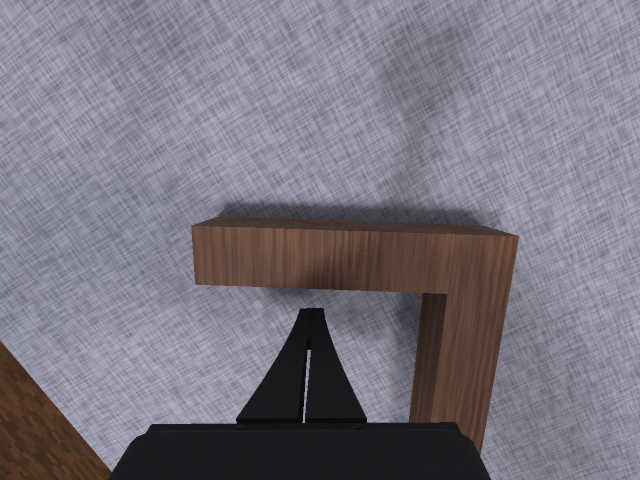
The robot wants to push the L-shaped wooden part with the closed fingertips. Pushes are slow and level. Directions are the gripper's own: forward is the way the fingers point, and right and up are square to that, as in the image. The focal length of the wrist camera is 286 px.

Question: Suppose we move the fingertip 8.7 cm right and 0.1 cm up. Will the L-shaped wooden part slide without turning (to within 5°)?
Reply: Yes
